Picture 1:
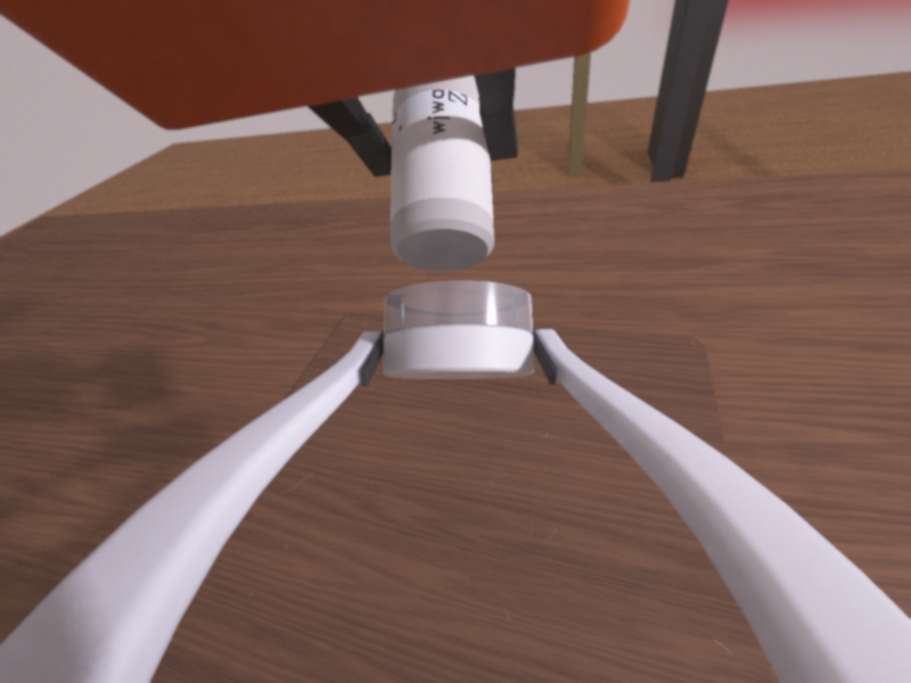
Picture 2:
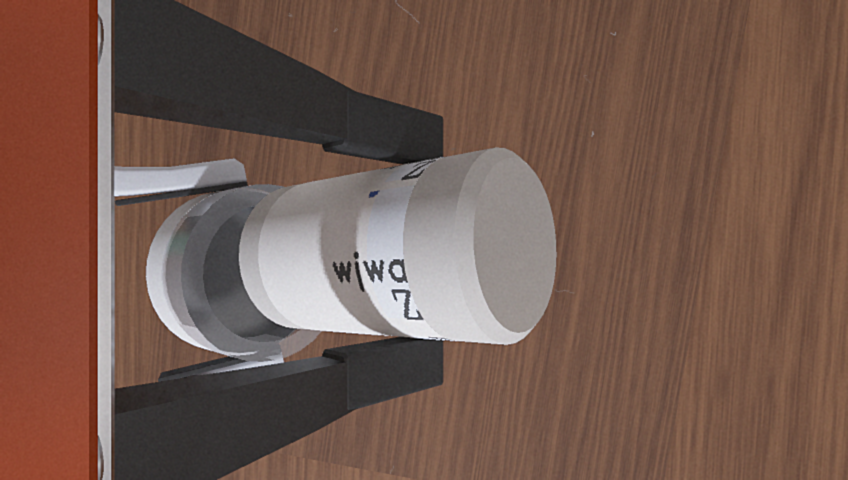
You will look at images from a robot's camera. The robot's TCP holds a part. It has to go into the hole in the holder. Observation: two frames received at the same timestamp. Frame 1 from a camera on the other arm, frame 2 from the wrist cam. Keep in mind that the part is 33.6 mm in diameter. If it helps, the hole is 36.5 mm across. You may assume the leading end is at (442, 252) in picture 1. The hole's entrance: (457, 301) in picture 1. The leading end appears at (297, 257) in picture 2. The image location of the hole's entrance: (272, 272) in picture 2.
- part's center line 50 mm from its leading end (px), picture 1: (440, 124)
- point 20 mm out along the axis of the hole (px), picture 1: (457, 242)
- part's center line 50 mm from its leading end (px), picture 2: (473, 247)
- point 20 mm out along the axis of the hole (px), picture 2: (315, 275)
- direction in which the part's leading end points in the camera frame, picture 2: [-0.79, 0.04, 0.61]
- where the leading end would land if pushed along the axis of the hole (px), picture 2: (263, 256)
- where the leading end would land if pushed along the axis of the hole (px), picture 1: (443, 300)

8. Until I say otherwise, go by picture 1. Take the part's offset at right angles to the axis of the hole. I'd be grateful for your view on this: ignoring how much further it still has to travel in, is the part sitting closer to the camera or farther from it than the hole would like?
closer

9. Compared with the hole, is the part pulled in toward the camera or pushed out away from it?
Pulled in

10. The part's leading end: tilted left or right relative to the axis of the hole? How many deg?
right, 1°

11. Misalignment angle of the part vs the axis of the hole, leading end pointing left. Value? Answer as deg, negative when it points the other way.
-1

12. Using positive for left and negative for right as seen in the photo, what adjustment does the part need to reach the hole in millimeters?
-4.7 mm

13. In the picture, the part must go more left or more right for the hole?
More right

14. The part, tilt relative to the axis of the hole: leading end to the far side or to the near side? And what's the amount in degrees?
near side, 7°

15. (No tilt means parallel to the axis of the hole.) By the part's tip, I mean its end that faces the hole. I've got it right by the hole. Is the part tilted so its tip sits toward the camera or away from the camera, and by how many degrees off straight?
Tip toward the camera, 7°
